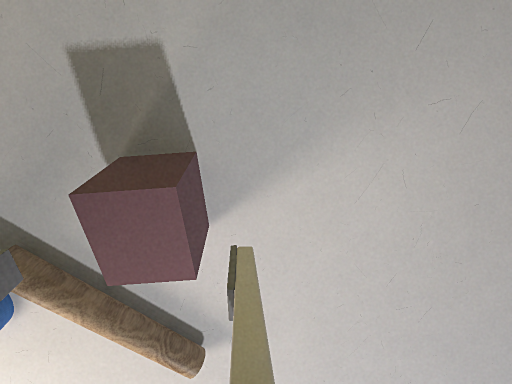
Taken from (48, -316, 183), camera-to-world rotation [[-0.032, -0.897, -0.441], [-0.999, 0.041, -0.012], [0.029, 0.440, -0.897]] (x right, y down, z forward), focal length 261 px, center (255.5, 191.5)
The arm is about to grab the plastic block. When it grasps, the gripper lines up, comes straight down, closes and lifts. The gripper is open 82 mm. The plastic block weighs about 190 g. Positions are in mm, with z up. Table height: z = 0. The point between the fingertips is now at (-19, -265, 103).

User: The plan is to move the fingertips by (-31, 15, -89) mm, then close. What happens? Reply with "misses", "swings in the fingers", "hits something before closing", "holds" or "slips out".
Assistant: holds

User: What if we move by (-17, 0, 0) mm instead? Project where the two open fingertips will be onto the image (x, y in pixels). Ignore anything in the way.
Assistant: (35, 295) and (234, 291)

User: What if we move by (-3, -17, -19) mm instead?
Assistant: (91, 238) and (271, 235)

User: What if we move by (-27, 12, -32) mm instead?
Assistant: (63, 262) and (216, 259)
